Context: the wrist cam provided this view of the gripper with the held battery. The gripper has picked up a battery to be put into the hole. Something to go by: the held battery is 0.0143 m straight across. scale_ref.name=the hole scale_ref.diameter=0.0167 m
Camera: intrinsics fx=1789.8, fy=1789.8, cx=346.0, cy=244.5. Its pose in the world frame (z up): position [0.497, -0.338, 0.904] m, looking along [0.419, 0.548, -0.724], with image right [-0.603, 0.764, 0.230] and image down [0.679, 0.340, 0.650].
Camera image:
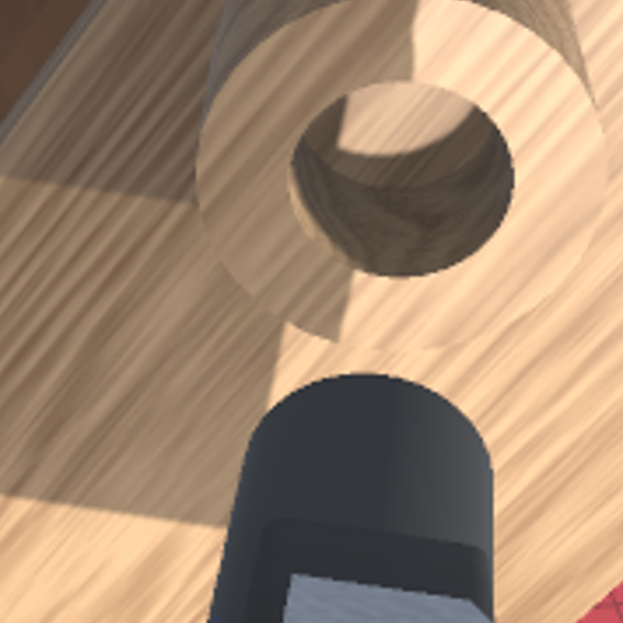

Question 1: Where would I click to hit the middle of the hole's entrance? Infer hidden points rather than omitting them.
x=401, y=182
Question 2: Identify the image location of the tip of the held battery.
x=368, y=477
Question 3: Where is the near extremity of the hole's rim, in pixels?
x=398, y=81
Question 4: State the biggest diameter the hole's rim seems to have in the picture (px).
225
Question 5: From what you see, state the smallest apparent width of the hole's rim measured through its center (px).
195
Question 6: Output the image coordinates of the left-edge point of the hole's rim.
x=288, y=186
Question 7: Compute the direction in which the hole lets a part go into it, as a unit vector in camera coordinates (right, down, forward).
[0.00, -0.52, 0.85]
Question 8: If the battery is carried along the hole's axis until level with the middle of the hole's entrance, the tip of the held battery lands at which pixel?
x=363, y=175
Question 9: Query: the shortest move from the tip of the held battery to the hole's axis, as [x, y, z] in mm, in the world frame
[-1.2, 2.5, 0.8]
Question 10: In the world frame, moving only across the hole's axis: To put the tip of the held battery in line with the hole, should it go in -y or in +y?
+y
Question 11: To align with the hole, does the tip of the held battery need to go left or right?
right
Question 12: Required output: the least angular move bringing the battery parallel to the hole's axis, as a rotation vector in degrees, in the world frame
[-7, 2, 0]
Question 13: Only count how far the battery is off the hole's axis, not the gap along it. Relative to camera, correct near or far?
Far
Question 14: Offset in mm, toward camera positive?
0.7 mm
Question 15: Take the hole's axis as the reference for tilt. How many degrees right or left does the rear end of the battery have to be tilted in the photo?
4.0° right.
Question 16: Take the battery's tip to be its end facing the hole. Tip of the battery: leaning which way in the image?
Right
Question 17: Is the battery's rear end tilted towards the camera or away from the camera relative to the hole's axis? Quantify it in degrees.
5.4° towards
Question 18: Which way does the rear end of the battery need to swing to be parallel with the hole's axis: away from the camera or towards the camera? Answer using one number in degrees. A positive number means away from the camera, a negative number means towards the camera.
5.4
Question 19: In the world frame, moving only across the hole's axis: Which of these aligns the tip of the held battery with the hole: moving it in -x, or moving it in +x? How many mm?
1.2 mm -x
